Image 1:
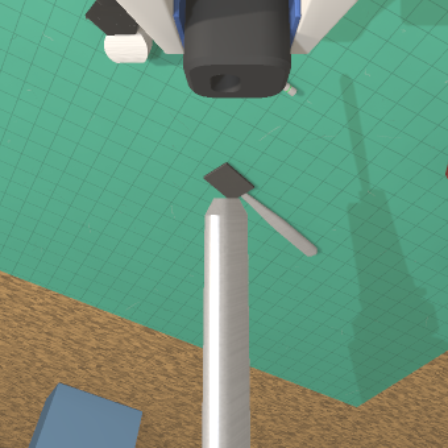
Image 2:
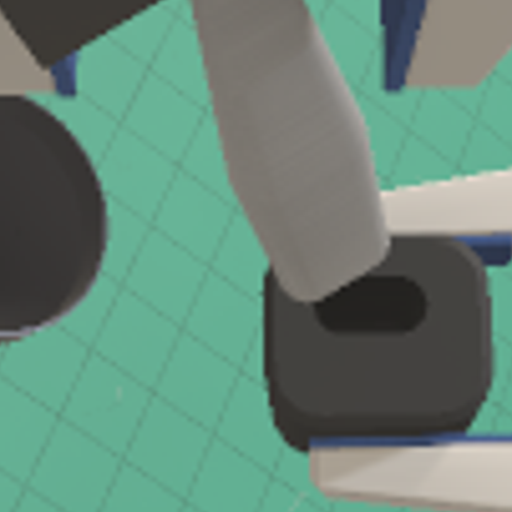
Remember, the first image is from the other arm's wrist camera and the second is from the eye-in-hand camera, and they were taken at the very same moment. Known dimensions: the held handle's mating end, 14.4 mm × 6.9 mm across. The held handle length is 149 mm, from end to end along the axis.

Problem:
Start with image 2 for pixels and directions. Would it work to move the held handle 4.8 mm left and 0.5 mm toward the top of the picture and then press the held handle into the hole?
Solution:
Not yet. That move goes the wrong way. Tilt the held handle's rear end 4.4° right, pivoting on its leading end. Turn it 29.8° clockwise, as seen from its rear end. Move the held handle 4.8 mm right and 0.5 mm toward the top of the picture. Then slide it straight in.
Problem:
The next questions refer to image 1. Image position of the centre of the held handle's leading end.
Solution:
[226, 198]
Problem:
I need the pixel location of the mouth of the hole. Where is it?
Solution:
[225, 84]
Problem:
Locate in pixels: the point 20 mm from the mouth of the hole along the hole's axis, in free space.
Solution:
[224, 160]
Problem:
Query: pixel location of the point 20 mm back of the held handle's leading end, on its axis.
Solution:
[226, 284]
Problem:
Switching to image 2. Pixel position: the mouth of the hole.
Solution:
[370, 305]
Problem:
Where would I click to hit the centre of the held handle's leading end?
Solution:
[336, 265]
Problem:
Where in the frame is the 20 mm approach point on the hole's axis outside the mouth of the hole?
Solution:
[374, 275]
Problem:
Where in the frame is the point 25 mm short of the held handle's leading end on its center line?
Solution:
[320, 219]
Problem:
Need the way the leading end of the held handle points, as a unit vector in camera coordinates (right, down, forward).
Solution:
[0.12, 0.27, 0.95]
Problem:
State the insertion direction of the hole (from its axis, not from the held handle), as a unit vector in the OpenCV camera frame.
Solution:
[0.05, 0.28, 0.96]
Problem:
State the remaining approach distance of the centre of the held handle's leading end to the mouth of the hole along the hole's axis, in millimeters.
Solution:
28.8 mm
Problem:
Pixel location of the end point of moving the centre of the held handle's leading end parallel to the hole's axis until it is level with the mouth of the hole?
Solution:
[335, 309]
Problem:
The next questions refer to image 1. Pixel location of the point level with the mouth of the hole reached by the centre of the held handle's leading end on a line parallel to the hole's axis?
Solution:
[227, 89]
